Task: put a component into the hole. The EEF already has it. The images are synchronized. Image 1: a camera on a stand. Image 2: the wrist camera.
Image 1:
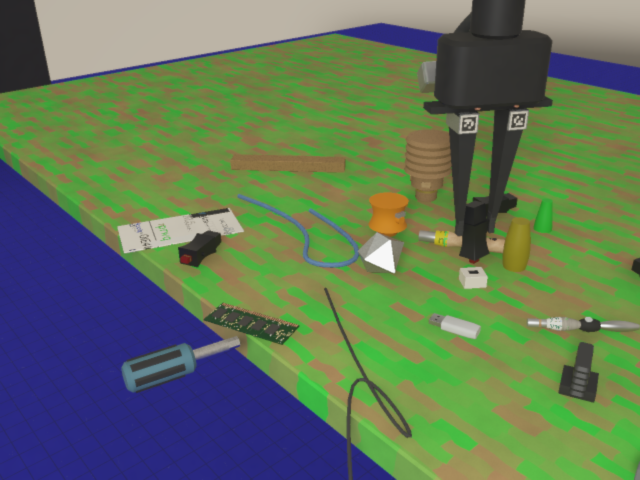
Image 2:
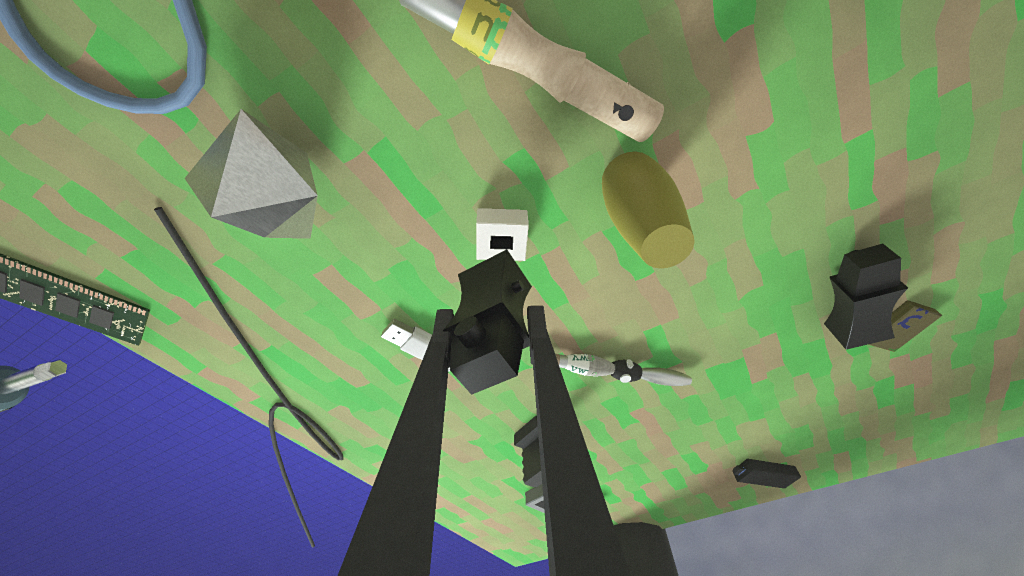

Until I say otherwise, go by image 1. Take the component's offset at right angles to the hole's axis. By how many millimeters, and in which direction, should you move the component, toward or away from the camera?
4.9 mm away from the camera
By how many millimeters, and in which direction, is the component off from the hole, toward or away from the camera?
4.9 mm toward the camera
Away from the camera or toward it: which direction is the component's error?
Toward the camera.
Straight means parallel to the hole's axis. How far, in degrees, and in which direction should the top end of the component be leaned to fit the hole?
6° to the right
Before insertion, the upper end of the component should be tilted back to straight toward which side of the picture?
Right
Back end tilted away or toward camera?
away
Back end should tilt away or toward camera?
toward
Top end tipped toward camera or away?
away
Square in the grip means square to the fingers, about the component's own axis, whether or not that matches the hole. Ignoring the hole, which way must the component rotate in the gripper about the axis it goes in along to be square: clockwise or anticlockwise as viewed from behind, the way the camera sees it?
clockwise
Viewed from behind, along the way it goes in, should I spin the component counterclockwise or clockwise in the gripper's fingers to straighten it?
clockwise
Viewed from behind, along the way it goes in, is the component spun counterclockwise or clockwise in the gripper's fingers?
counterclockwise
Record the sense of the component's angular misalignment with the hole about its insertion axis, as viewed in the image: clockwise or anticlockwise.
anticlockwise
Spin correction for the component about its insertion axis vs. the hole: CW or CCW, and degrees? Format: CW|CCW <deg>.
CW 34
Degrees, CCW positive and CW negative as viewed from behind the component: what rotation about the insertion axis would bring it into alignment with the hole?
-34°
